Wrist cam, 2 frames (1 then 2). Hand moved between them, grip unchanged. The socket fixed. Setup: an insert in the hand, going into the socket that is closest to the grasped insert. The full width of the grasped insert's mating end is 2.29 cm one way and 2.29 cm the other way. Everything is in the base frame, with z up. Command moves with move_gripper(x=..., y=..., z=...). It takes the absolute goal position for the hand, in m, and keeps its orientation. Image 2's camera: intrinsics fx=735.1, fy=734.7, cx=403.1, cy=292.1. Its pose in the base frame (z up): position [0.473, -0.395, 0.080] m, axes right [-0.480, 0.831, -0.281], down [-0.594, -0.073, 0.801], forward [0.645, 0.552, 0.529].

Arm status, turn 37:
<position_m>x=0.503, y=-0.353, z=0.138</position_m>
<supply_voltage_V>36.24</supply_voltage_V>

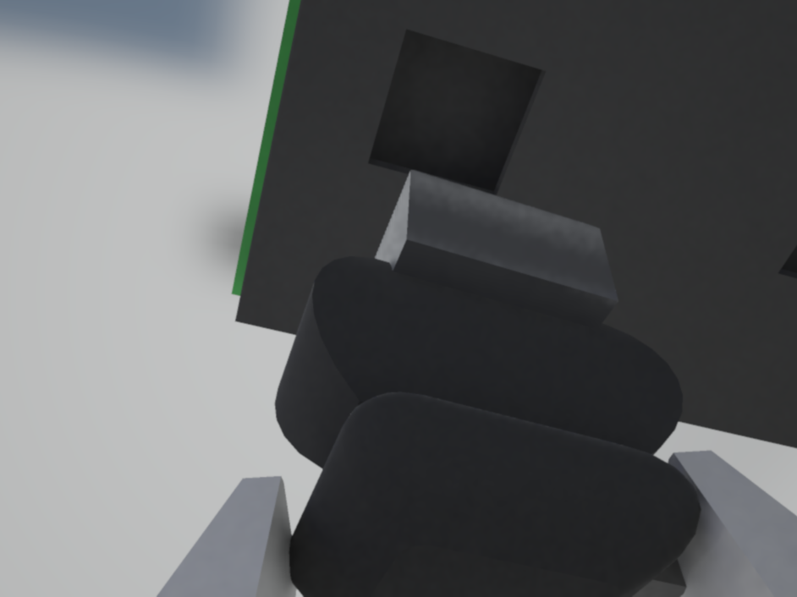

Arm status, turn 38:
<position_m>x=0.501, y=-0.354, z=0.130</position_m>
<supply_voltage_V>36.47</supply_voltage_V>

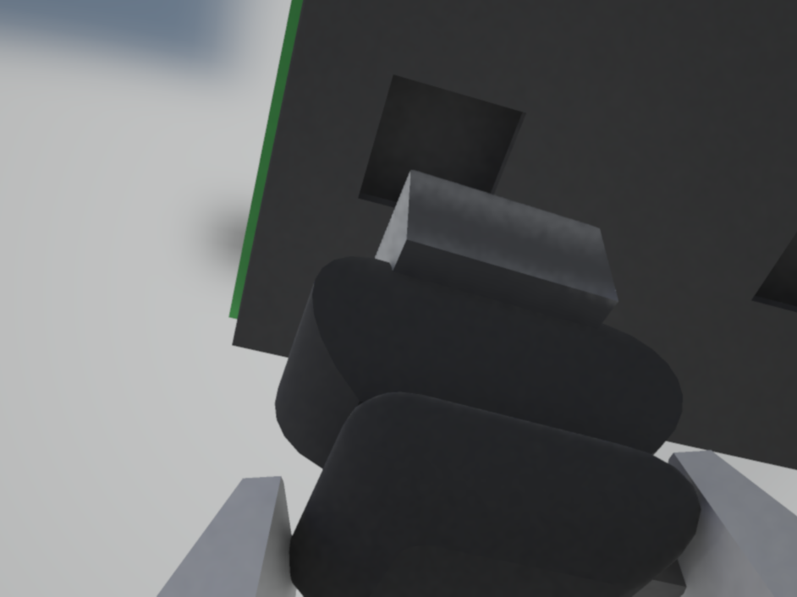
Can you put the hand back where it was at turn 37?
move_gripper(x=0.503, y=-0.353, z=0.138)

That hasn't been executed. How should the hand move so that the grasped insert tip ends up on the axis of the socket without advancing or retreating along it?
move_gripper(x=0.501, y=-0.354, z=0.134)
